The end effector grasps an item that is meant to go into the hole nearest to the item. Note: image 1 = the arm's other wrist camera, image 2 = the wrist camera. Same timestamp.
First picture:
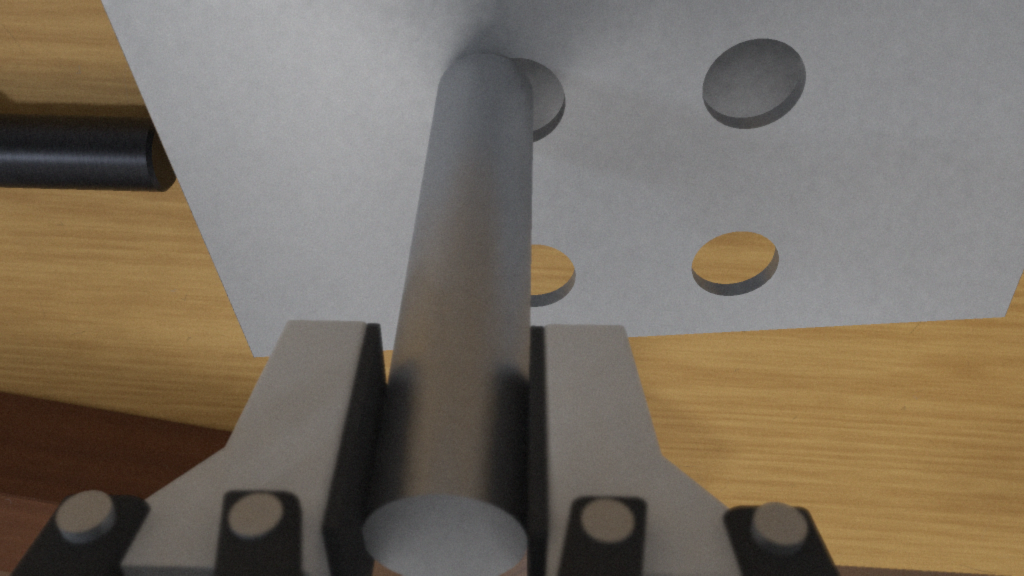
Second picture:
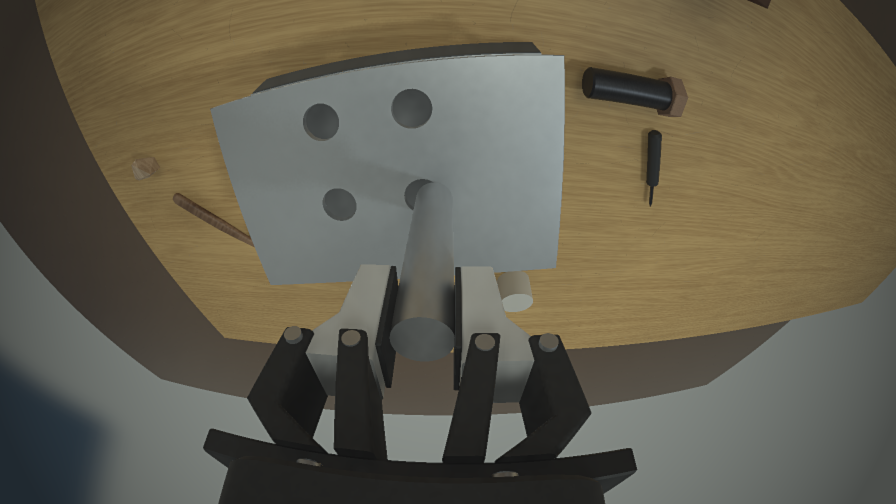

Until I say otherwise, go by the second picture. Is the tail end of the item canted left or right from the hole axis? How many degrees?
right, 1°
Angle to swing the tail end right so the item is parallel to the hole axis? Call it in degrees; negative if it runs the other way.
-1
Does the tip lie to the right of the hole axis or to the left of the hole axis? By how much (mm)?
right, 5.6 mm
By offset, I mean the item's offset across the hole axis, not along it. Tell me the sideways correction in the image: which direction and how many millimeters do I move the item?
Left, 5.6 mm
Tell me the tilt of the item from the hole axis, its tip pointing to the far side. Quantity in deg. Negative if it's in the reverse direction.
0
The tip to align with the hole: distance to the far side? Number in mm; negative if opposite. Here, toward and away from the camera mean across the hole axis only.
-0.4
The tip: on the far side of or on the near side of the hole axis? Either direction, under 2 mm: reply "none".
none
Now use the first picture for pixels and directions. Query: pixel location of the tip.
[485, 97]
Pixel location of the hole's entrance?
[515, 103]
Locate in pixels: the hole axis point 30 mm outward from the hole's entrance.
[513, 202]
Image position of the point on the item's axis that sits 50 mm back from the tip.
[468, 282]
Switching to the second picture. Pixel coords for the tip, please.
[434, 199]
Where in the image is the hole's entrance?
[422, 196]
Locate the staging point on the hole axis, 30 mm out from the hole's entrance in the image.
[417, 226]
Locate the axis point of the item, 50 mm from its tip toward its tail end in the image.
[429, 256]
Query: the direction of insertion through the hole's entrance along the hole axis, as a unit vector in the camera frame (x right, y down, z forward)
[0.01, -0.54, 0.84]
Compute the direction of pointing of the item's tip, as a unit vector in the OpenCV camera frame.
[0.00, -0.54, 0.84]
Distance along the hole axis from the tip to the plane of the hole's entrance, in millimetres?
0.2 mm
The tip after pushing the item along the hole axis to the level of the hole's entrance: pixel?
[434, 199]
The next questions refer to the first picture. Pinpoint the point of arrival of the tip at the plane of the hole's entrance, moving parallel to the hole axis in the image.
[485, 96]
